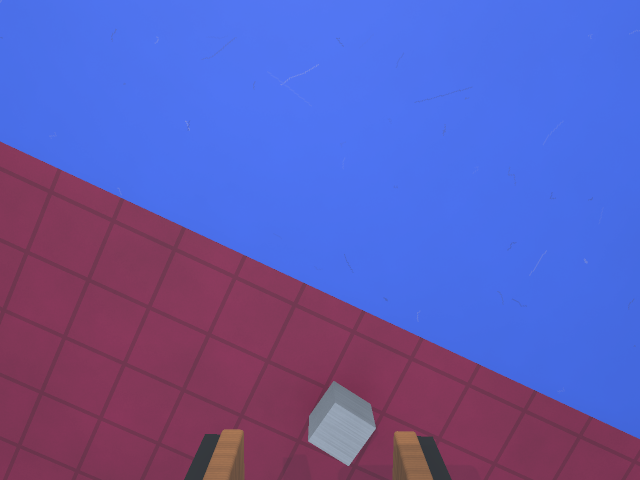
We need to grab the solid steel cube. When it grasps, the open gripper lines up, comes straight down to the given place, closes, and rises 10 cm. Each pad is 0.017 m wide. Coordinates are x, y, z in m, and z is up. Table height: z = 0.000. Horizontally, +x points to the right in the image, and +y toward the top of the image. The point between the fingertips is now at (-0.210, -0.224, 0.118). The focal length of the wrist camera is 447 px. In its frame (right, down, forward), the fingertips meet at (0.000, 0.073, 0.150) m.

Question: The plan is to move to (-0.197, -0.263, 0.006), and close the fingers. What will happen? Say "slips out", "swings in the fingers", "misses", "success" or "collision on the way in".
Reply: success

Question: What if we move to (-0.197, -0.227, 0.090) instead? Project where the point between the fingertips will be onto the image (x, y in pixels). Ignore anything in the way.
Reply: (352, 422)

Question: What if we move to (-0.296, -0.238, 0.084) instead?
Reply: (110, 440)

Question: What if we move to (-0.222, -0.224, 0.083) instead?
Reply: (290, 406)

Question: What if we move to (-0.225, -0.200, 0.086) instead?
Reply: (281, 353)
